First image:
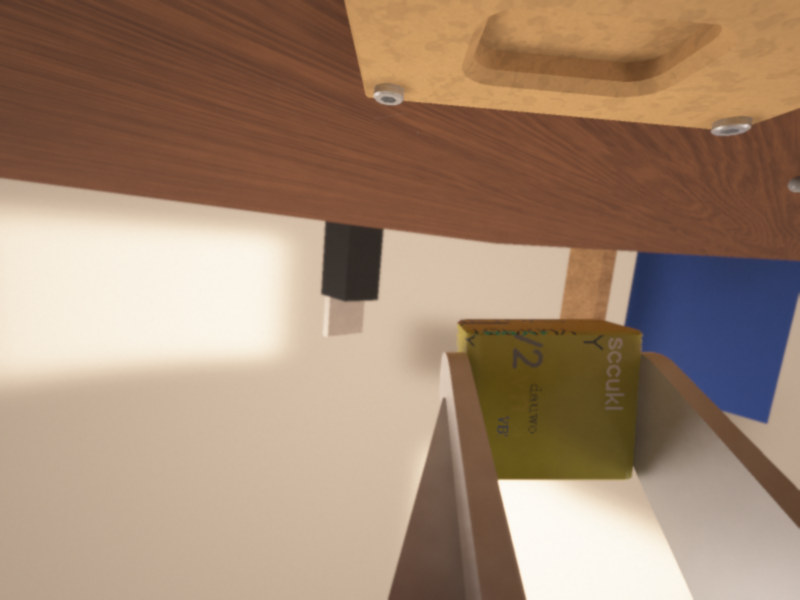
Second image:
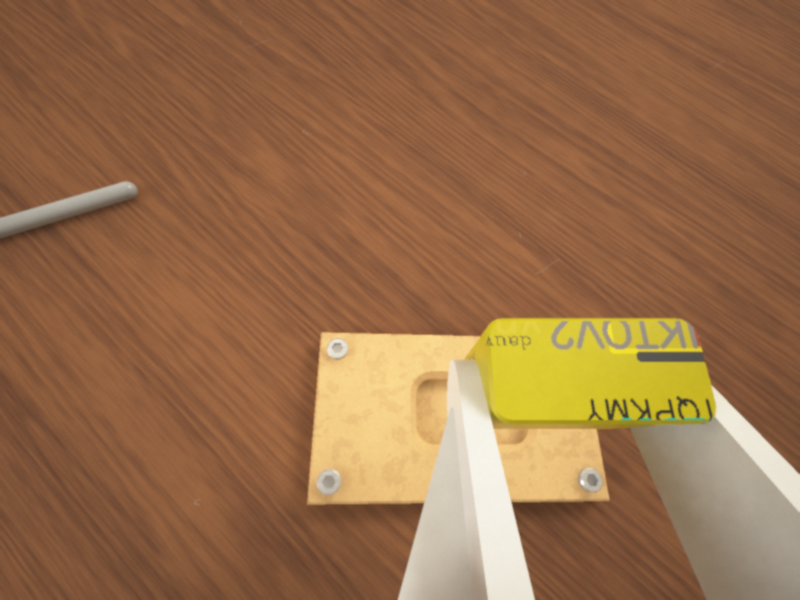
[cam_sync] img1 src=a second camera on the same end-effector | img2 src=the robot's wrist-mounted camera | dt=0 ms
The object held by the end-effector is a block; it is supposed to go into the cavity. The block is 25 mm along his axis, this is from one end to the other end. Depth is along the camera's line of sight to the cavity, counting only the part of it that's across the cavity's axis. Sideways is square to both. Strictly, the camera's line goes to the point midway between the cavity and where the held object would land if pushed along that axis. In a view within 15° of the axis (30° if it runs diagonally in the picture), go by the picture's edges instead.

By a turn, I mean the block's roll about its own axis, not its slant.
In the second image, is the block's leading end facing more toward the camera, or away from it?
away
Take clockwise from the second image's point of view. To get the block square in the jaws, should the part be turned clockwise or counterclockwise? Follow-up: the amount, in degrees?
0°
